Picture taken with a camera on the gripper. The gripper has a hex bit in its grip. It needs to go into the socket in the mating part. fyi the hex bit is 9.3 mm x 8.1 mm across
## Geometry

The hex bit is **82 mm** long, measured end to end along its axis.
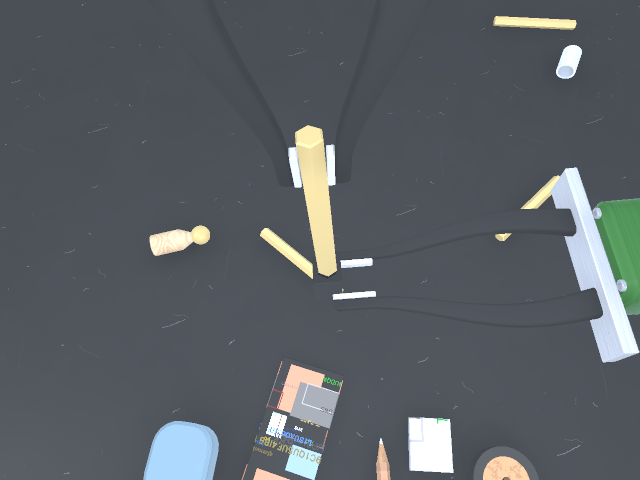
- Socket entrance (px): [326, 268]
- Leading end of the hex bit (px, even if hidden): [327, 267]
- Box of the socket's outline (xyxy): [316, 258, 336, 278]
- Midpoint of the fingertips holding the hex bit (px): [314, 181]
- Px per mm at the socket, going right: 2.3
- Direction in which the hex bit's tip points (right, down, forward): [0.08, 0.52, 0.85]
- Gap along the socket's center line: 1 mm
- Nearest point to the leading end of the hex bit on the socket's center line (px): [326, 267]
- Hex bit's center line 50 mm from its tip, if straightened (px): [323, 214]
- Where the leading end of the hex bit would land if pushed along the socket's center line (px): [327, 268]
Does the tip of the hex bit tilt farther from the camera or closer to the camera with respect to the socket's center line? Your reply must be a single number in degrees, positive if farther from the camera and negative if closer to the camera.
-6.8
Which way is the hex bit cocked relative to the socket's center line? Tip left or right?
Right
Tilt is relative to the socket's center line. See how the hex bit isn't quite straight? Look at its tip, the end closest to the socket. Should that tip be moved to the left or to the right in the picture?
Left
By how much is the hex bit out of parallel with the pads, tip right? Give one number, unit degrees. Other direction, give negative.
1.9
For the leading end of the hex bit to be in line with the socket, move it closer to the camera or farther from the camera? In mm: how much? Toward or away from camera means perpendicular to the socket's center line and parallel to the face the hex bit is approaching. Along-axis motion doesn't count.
0 mm
